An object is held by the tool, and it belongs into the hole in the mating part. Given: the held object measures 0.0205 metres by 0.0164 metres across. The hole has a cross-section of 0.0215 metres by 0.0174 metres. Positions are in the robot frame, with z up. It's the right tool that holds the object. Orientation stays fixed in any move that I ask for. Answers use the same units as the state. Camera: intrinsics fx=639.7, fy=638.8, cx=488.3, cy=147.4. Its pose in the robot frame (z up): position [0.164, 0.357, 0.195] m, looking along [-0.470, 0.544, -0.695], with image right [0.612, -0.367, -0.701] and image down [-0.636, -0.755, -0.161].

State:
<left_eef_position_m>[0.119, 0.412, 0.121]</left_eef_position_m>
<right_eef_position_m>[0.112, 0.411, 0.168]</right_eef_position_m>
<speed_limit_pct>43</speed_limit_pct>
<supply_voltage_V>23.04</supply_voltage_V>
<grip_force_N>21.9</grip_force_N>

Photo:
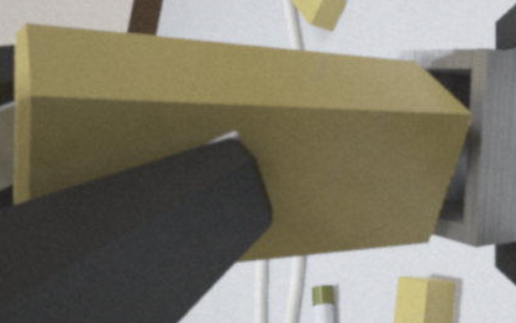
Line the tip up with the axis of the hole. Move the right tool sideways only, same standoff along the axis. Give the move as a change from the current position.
[-0.001, 0.002, 0.000]
